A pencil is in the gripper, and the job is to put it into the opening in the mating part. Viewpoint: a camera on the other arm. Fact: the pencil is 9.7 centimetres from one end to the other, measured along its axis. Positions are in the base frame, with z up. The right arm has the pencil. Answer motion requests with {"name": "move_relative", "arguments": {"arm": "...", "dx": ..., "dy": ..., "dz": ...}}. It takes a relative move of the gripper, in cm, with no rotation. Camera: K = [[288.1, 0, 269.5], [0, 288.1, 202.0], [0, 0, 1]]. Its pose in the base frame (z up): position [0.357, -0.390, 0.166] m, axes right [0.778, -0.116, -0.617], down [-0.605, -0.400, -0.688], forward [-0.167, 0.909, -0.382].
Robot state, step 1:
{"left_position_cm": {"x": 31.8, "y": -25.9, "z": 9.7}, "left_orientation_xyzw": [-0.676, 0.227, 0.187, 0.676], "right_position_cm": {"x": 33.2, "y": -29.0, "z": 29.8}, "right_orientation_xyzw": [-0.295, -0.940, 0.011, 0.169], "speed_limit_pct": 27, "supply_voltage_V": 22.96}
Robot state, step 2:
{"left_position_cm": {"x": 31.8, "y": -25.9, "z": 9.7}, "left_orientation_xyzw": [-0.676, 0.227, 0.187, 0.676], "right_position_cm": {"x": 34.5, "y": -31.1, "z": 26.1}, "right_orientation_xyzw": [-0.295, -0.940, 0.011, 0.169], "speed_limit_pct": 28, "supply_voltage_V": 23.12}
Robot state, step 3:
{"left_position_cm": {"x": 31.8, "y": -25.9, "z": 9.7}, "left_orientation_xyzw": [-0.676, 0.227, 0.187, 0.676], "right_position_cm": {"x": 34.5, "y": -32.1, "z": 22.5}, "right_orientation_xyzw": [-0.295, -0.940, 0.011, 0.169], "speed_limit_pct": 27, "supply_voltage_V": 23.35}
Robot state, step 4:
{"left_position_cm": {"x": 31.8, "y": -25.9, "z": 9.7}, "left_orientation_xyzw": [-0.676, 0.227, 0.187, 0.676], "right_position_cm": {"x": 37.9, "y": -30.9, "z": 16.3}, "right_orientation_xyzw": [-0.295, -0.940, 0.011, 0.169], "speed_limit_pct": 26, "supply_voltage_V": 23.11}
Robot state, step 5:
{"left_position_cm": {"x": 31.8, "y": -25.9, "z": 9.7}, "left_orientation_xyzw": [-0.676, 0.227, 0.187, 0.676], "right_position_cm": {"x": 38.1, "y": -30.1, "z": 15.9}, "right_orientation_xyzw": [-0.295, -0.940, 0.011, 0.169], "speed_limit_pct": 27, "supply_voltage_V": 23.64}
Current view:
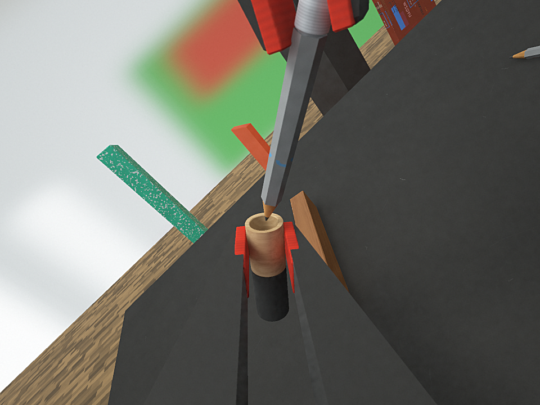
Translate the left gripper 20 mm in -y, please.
{"name": "move_relative", "arguments": {"arm": "left", "dx": 0.0, "dy": -2.0, "dz": 0.0}}

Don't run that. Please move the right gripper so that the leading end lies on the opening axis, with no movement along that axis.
{"name": "move_relative", "arguments": {"arm": "right", "dx": -0.1, "dy": -0.1, "dz": 0.1}}
